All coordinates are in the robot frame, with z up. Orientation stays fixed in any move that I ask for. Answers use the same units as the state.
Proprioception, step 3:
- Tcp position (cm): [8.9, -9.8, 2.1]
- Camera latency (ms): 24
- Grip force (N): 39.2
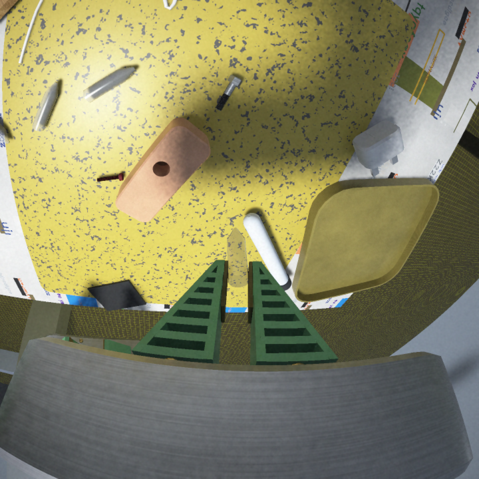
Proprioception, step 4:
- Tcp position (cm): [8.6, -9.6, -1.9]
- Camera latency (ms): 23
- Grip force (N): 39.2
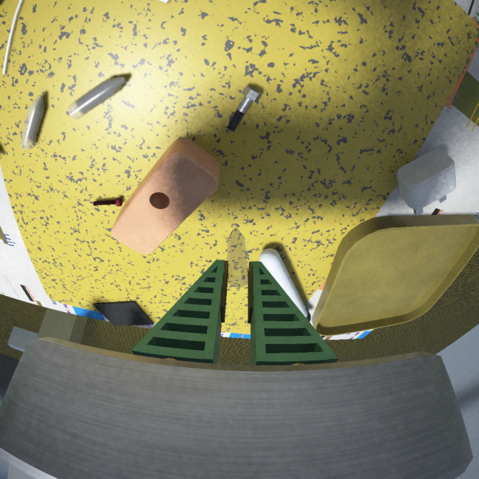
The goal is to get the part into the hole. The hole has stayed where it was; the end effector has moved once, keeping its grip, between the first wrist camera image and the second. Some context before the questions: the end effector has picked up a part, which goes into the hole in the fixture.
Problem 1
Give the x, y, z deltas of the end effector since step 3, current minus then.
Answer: [-0.3, 0.2, -4.0]

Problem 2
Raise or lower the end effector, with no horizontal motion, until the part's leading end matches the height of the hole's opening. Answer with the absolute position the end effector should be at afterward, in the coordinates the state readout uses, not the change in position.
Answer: [8.6, -9.6, -2.6]

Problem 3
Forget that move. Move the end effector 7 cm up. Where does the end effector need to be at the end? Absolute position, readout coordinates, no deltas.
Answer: [8.6, -9.6, 5.1]
